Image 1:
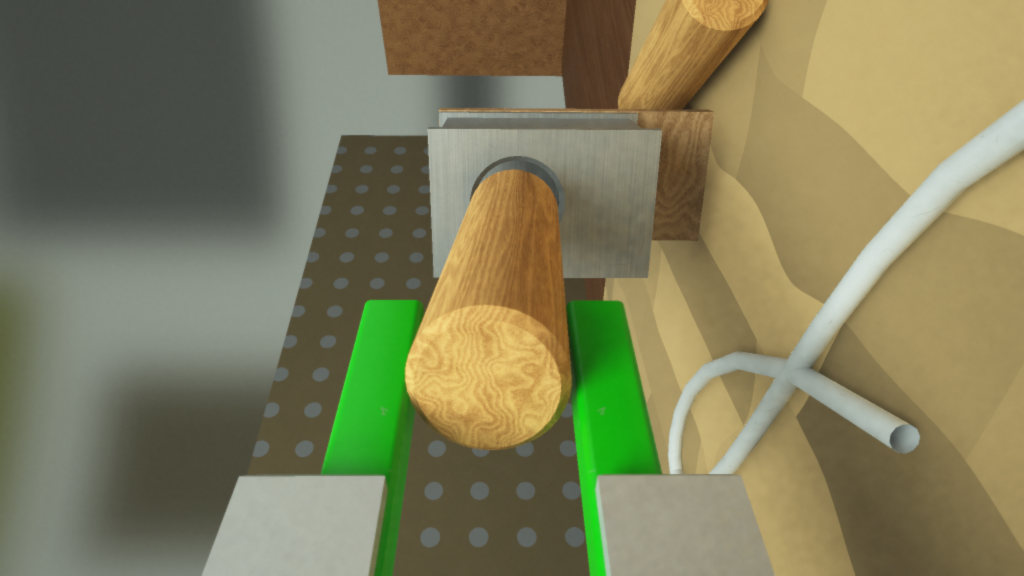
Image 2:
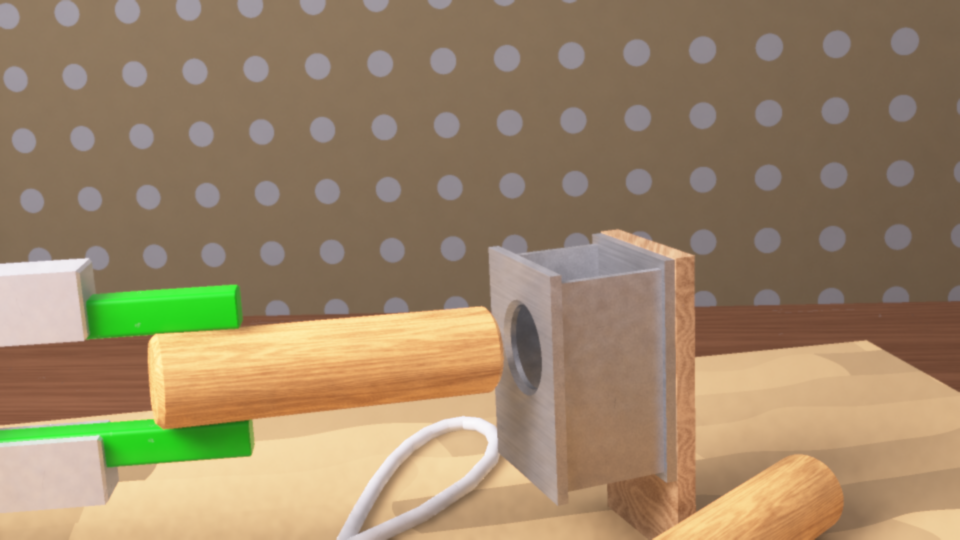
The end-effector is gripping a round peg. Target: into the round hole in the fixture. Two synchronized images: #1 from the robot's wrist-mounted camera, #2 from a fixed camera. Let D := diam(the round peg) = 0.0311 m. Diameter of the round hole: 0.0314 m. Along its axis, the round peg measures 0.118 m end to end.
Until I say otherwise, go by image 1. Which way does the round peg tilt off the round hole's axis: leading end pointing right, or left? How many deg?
3° right
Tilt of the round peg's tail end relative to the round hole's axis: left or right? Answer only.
left
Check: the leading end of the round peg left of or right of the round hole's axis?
left
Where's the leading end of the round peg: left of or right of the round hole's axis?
left
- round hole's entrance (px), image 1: [517, 203]
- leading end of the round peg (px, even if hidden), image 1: [513, 212]
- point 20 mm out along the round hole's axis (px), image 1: [518, 218]
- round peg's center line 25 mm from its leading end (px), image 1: [510, 233]
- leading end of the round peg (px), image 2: [489, 349]
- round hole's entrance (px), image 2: [522, 347]
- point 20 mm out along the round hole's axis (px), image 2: [471, 355]
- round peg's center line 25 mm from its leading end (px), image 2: [423, 355]
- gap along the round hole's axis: 12.9 mm
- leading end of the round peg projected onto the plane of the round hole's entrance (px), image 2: [522, 343]
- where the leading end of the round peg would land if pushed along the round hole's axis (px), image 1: [513, 202]
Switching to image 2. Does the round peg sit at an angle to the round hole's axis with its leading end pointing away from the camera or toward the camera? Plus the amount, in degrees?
1° away
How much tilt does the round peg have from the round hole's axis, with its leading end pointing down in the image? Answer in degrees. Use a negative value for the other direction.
3
